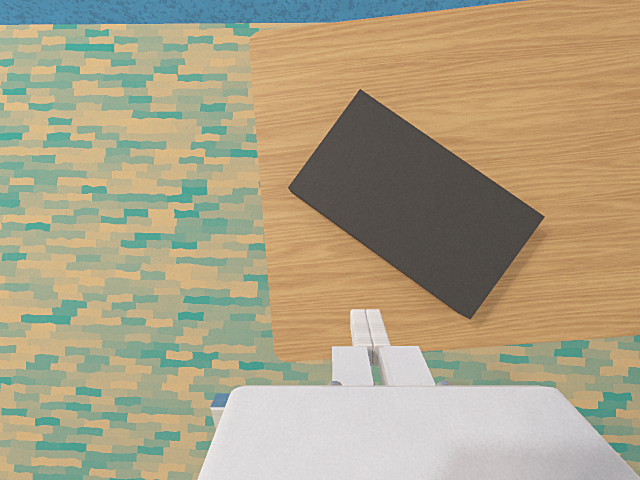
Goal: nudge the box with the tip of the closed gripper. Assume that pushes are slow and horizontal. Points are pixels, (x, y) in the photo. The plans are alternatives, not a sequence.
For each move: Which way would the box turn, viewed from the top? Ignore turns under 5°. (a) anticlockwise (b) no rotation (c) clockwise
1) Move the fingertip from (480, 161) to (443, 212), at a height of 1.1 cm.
c
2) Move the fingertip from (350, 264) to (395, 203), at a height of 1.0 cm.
c
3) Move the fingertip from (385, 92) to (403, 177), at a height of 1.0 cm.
a
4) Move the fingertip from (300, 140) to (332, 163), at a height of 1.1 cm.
b
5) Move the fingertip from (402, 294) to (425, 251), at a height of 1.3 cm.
a
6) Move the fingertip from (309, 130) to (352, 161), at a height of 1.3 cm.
b
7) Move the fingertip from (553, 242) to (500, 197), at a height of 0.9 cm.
a
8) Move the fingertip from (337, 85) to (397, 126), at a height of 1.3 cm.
c
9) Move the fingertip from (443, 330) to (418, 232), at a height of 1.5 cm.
a
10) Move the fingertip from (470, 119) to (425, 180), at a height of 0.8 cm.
b
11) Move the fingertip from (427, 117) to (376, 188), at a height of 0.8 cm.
a
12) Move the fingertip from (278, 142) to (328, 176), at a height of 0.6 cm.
b
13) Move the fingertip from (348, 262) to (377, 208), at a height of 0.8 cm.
c
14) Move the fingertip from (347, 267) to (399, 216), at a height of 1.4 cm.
b
